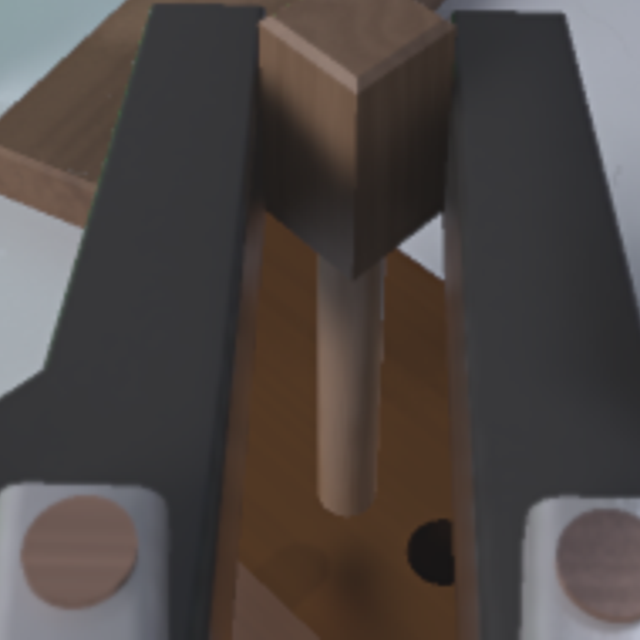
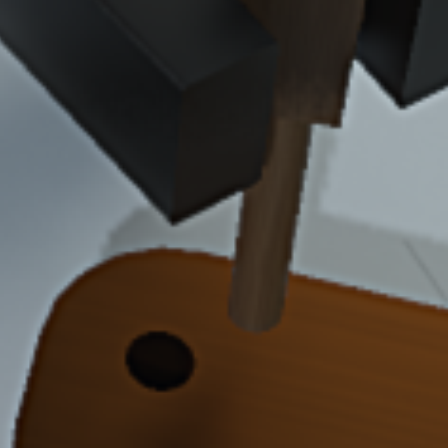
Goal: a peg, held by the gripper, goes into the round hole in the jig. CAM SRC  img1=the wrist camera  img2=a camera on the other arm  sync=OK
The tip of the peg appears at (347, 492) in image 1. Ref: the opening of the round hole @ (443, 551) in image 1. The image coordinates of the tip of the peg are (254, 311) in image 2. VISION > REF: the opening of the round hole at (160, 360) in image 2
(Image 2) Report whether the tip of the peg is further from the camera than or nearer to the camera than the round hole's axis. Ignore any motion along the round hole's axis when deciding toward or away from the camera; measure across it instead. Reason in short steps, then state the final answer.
Image 2: lower end at (254, 311), round hole at (160, 360)
Image 1: lower end at (347, 492), round hole at (443, 551)
Let g be the gap along the axis, d the offset away from image 2's camera, and s the offset to the right in image 2
s ≈ 5.8 mm
In image 2 it looks 5.2 mm out along the axis: 0.52 g + 0.85 d - 0.03 s = 5.2
In image 1 it looks 3.7 mm out along the axis: 0.57 g - 0.57 d + 0.58 s = 3.7
Solving: g = 4.3 mm, d = 3.7 mm
Final answer: Further

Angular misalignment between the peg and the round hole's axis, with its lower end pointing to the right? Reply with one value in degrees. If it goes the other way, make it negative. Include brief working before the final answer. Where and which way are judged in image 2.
Lower end at (254, 311)
30 mm back along its center line: (292, 56)
If it were straight, that would be at (327, 65)
The difference has a component of 36.8 px to the left
At about 15.96 px/mm, that's 36.8 / 15.96 = 2.3 mm
Its rear end leans asin(2.3 / 30) = 4° that way, so its lower end points to the right
Final answer: 4
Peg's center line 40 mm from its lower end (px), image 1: (356, 67)
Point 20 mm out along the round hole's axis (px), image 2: (196, 212)
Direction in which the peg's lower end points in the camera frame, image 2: [0.02, 0.58, 0.81]
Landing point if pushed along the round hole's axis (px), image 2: (246, 341)
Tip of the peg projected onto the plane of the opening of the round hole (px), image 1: (349, 531)
